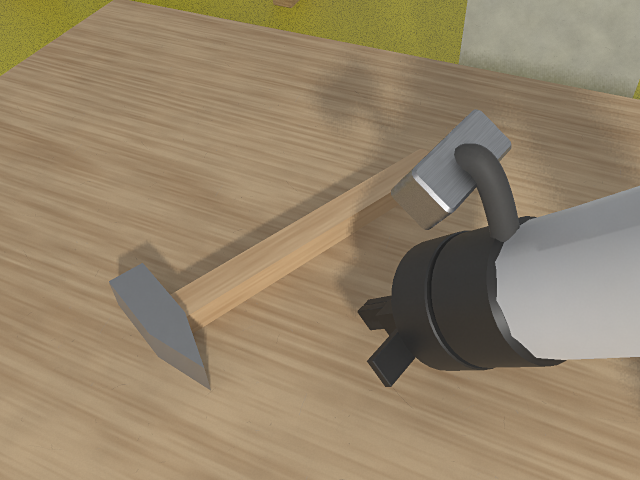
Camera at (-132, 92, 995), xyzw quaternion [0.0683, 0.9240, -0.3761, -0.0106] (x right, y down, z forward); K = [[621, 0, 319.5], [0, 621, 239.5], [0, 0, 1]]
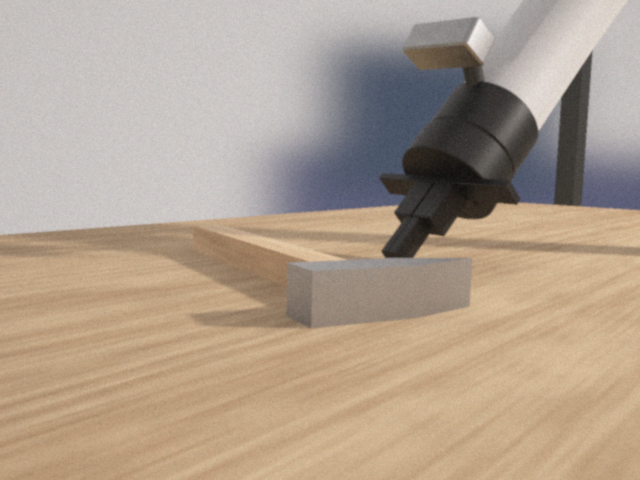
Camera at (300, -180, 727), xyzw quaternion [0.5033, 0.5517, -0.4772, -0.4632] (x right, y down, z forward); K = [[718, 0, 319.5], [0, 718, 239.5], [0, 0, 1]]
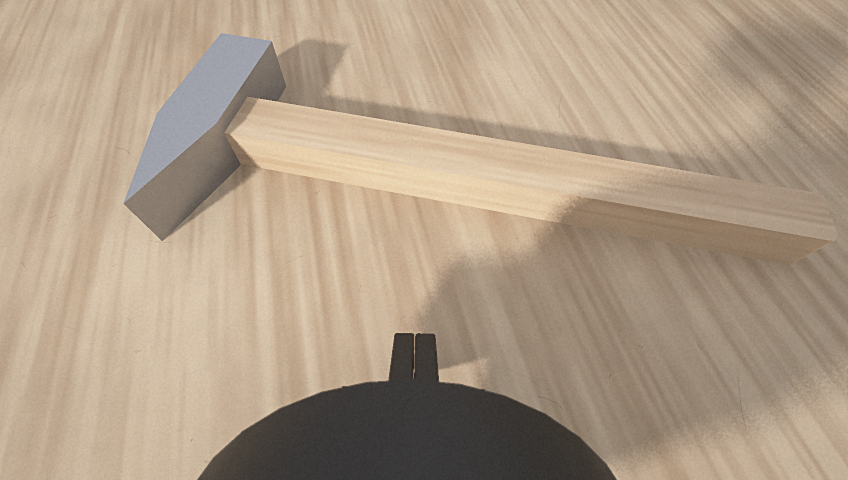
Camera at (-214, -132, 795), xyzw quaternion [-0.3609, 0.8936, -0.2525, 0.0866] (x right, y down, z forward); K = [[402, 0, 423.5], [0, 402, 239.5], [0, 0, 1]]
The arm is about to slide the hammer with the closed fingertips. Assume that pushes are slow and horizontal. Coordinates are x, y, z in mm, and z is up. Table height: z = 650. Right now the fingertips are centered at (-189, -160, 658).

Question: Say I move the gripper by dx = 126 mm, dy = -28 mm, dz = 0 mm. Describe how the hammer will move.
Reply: It slides, and turns counterclockwise by about 10° (seen from above).
